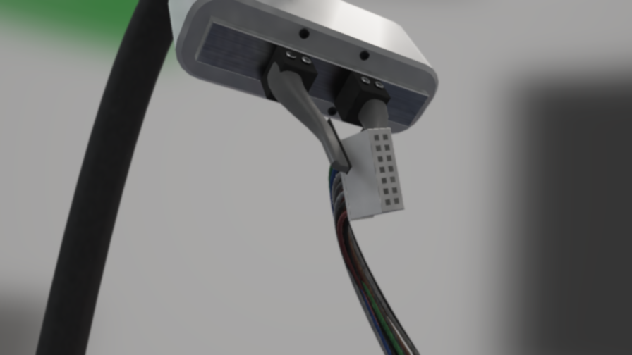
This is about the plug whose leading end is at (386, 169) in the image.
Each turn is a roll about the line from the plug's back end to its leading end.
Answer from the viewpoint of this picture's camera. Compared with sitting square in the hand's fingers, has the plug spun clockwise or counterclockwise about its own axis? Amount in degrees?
counterclockwise, 17°
